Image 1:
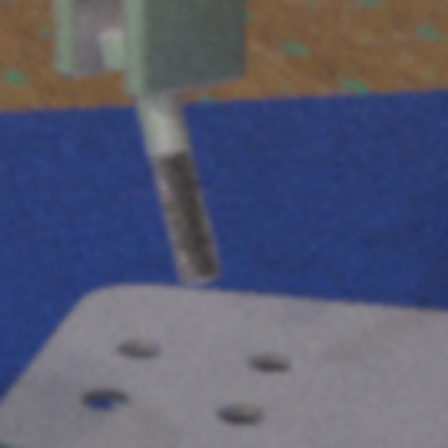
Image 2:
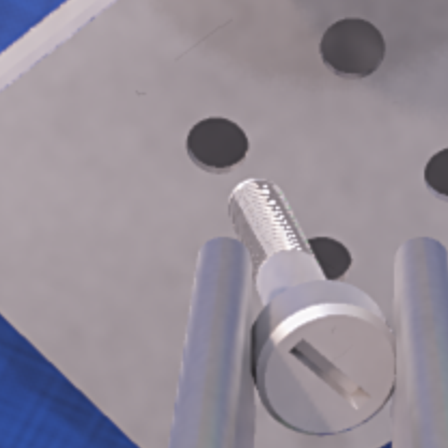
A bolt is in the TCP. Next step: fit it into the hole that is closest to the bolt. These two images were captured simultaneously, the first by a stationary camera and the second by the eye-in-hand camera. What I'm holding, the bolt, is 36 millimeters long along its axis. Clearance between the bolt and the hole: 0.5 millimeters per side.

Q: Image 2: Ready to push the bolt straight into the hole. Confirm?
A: No. Tilt the bolt's tail end 12 deg left and 9 deg away from the camera, pivoting on its tip. Shift the bolt 5.1 mm left and 3.4 mm away from the camera. Then guide it straight in.
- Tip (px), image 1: (201, 278)
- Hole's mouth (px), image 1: (242, 414)
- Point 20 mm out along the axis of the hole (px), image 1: (242, 276)
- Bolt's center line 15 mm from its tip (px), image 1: (175, 172)
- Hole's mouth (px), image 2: (217, 145)
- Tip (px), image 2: (256, 205)
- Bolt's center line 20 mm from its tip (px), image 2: (292, 288)
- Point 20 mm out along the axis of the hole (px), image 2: (198, 232)
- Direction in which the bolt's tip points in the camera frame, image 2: [-0.20, -0.38, 0.90]
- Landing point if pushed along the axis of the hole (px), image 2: (267, 127)
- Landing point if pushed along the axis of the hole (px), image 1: (202, 405)

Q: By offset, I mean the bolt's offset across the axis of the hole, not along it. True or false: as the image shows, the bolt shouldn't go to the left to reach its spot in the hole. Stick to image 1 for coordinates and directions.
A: True

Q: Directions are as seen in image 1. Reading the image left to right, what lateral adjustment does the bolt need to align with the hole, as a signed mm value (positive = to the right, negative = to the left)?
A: +5.4 mm

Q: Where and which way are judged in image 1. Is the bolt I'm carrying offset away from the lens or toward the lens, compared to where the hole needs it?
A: It's offset away from the lens.
